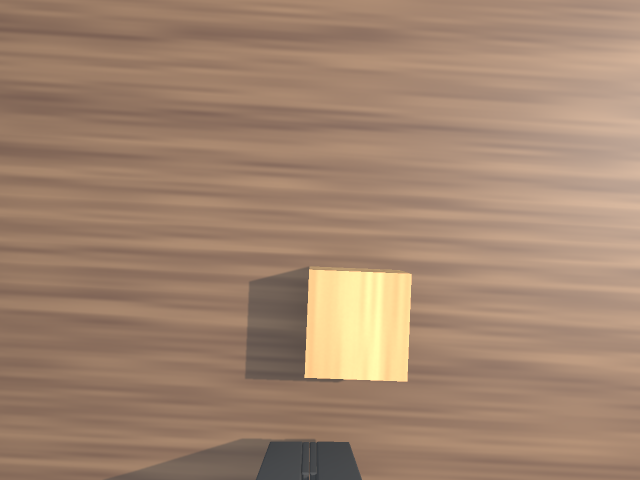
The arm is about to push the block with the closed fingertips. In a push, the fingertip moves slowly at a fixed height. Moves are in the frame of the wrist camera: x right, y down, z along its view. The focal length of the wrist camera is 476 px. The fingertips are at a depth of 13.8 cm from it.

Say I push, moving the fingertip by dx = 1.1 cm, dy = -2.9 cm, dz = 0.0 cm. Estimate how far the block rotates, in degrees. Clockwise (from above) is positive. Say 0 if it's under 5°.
0
